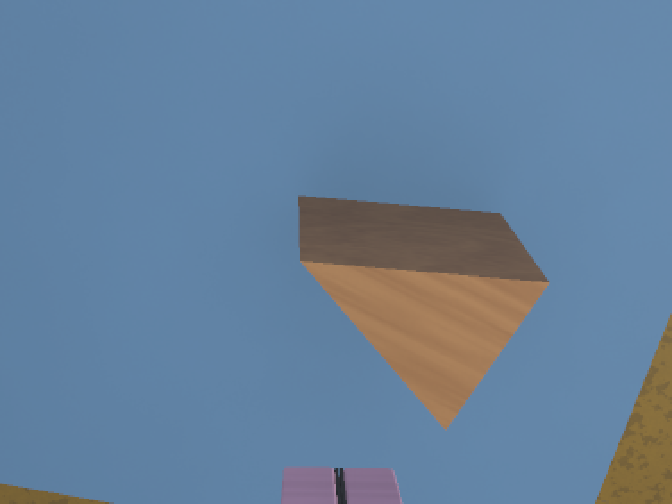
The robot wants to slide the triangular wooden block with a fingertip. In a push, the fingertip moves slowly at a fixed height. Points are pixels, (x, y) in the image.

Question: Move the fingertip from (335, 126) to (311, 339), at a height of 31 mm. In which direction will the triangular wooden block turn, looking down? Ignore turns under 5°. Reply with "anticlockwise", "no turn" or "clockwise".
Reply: anticlockwise
